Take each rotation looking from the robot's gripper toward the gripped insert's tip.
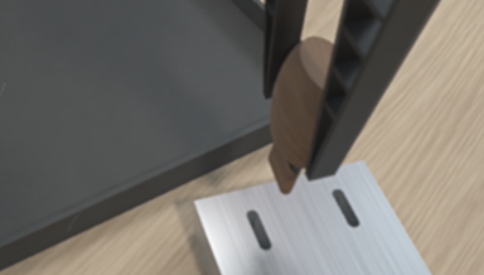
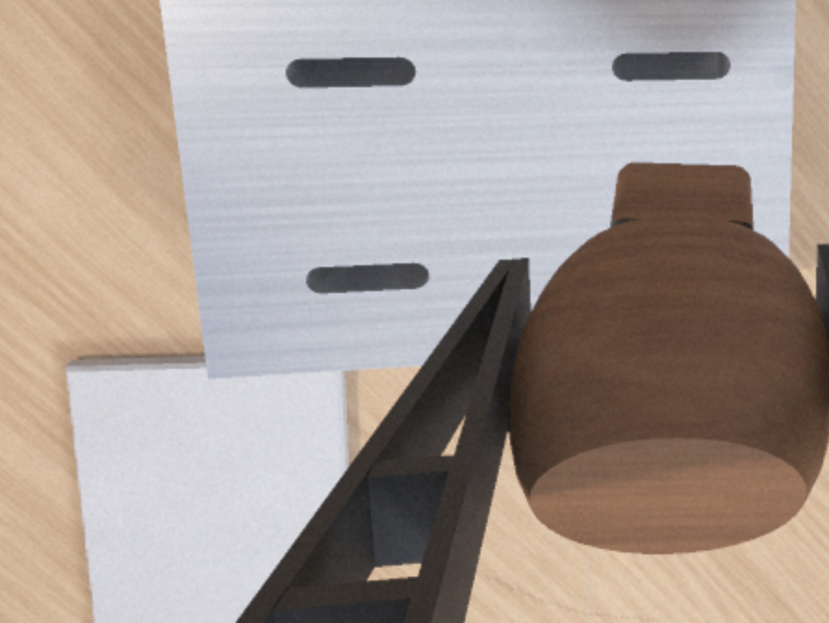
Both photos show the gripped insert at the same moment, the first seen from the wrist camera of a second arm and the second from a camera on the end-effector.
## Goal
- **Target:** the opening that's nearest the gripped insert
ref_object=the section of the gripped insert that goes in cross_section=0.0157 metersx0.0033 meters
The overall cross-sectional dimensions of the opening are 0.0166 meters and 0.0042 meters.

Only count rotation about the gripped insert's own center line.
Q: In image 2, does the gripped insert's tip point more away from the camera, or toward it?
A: Away

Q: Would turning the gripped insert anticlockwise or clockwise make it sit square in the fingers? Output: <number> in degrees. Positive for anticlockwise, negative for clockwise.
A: +3
